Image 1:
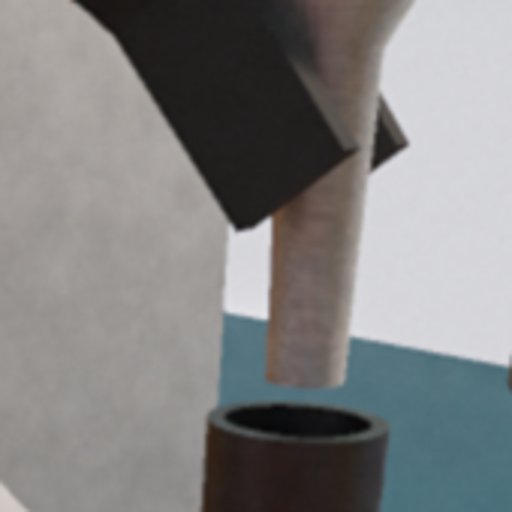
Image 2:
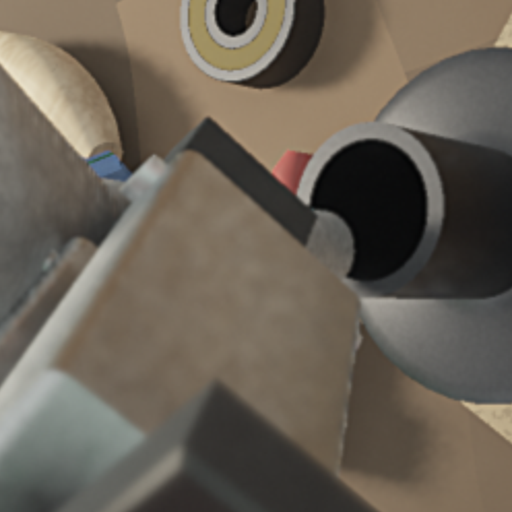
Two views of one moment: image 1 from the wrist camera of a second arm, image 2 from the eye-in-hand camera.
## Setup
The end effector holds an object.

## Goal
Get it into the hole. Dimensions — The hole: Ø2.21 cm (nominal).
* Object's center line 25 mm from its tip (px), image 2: [206, 245]
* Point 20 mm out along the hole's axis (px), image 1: [310, 282]
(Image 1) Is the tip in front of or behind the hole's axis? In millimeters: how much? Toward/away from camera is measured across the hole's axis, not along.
8.2 mm behind
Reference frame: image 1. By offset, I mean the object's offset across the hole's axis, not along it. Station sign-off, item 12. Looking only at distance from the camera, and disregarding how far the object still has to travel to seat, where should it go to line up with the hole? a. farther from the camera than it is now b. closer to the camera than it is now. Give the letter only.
b
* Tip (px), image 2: [320, 250]
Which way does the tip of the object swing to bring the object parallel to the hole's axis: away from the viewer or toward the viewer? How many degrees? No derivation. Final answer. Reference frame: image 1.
0 degrees
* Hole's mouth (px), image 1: [297, 420]
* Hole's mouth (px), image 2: [367, 209]
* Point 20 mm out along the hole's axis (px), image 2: [282, 199]
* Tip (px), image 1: [304, 380]
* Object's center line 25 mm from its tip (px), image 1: [317, 209]
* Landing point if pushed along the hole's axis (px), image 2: [338, 251]
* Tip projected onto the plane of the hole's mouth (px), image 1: [301, 408]
